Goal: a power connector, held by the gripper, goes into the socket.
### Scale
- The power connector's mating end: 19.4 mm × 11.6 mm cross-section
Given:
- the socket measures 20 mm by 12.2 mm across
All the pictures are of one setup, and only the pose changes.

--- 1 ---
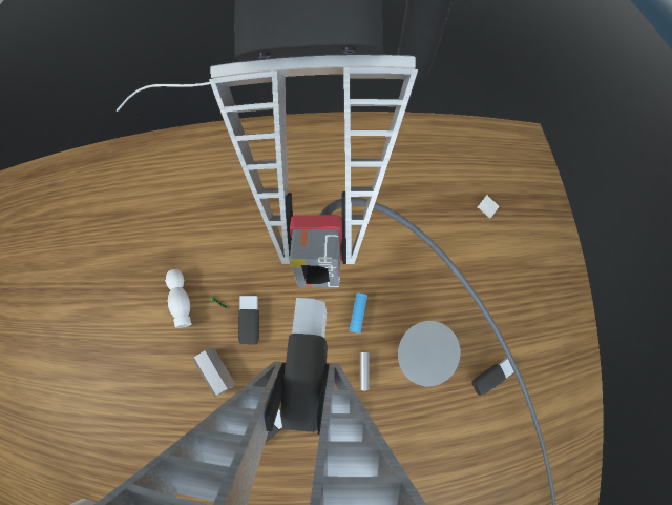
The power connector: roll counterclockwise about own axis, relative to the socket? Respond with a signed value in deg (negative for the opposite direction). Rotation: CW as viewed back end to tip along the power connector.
0
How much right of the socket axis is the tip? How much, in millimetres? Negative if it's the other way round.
-0.9
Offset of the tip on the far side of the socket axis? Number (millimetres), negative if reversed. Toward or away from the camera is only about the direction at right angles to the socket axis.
-7.4
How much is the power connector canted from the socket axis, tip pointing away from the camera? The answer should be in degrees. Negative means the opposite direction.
-2
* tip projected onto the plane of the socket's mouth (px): (314, 267)
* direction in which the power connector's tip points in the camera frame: [0.07, -0.87, 0.48]
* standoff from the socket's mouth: 18.9 mm

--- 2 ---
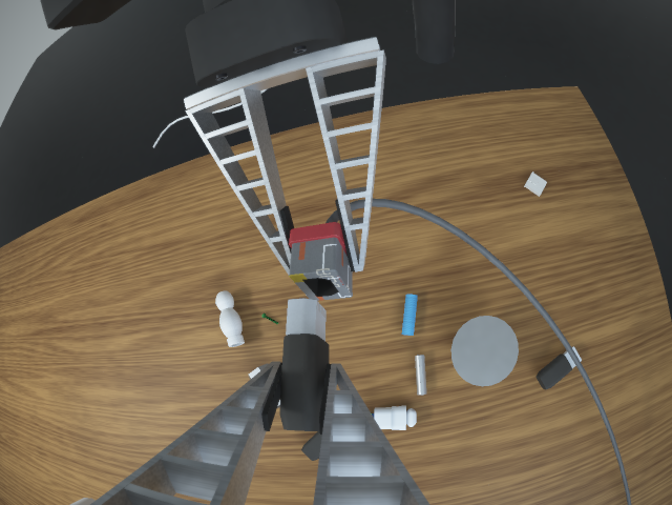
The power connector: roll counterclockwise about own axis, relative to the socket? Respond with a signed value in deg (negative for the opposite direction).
-1
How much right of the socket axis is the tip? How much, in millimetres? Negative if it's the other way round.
-5.6
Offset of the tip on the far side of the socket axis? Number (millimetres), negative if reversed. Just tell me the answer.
-3.4
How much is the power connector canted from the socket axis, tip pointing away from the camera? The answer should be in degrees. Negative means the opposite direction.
-2
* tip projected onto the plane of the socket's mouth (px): (310, 283)
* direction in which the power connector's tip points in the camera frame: [0.01, -0.87, 0.49]
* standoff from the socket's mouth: 10.8 mm

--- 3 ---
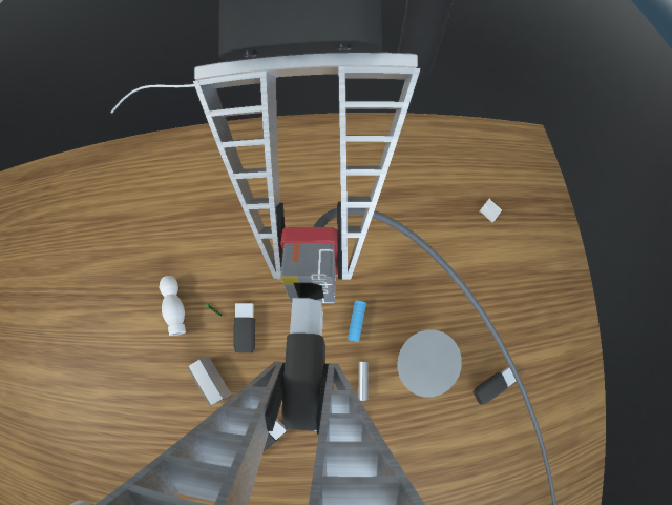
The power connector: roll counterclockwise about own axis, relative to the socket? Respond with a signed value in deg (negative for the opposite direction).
0
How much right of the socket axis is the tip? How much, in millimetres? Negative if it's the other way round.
0.0
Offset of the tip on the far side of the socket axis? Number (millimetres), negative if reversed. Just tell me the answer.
0.0
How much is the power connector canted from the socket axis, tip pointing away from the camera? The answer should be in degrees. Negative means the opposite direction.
0
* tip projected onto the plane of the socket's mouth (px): (309, 291)
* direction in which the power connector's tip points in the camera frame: [0.02, -0.86, 0.51]
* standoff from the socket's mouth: 7.0 mm

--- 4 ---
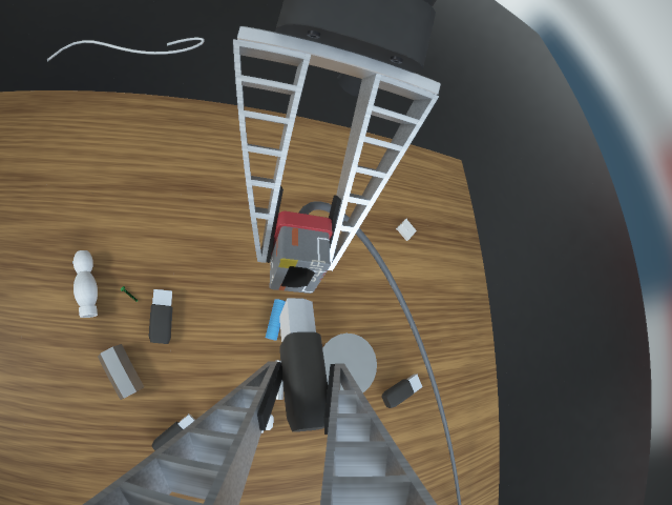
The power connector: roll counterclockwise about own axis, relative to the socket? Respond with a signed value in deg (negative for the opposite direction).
+1
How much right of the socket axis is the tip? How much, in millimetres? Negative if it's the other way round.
-1.1
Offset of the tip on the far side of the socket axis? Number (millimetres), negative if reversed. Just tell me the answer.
+4.4
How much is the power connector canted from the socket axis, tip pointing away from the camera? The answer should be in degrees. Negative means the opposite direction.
+2
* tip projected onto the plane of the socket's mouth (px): (295, 282)
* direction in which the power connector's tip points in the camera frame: [-0.14, -0.83, 0.54]
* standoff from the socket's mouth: 12.5 mm

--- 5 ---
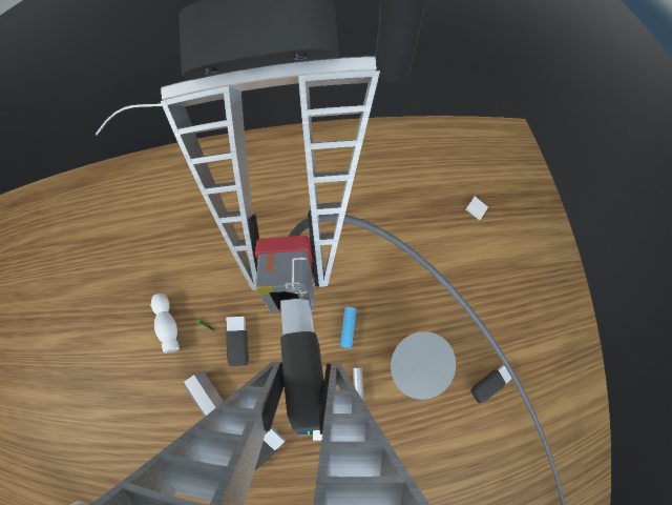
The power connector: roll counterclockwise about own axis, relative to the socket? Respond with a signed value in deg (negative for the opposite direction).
-1
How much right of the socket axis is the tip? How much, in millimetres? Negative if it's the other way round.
+4.8
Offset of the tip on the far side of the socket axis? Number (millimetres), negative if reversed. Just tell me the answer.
-0.7
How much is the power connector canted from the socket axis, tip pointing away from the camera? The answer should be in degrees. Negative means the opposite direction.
+3
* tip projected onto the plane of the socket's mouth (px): (297, 300)
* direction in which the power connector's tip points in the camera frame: [-0.14, -0.82, 0.56]
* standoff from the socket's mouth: 3.6 mm

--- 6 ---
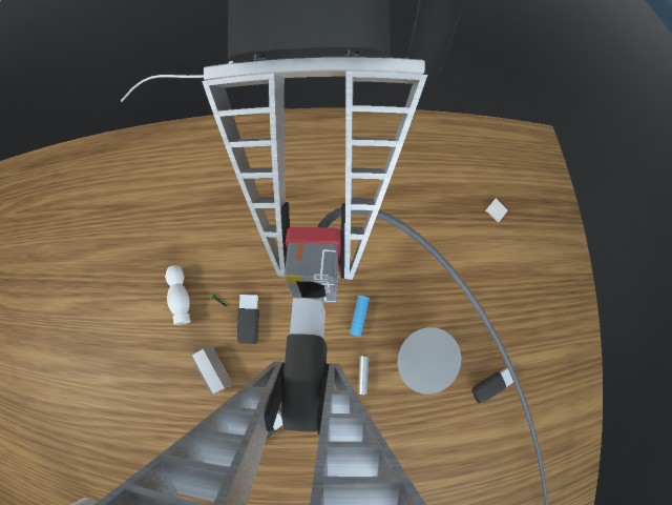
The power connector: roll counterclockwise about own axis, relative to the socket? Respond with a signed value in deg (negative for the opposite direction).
+2
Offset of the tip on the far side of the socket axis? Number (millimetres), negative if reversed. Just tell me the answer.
-4.9
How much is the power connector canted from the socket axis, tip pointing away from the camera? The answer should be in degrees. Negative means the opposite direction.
-1
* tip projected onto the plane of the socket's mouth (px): (312, 286)
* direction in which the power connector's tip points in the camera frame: [0.04, -0.88, 0.47]
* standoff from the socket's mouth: 9.3 mm

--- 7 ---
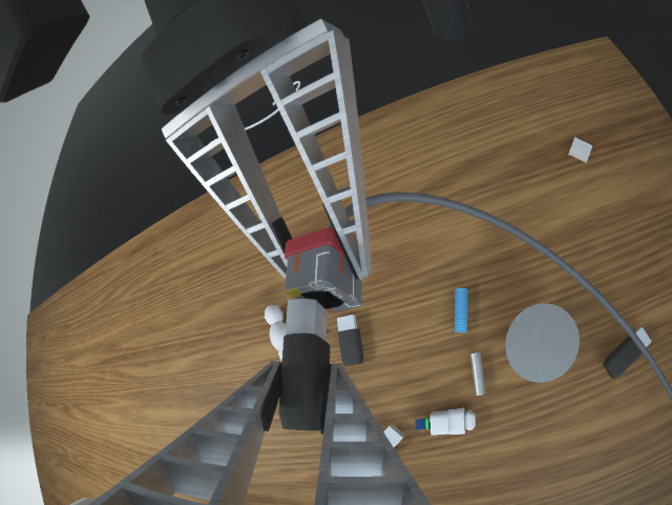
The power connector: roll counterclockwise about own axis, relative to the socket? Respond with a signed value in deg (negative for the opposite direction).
-12
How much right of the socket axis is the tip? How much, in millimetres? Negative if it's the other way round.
-6.4
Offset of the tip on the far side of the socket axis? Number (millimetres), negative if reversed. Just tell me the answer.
+5.6
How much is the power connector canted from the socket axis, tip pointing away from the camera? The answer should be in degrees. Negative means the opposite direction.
0
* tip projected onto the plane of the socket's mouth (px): (309, 303)
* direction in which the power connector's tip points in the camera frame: [0.02, -0.86, 0.50]
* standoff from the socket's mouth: 1.2 mm
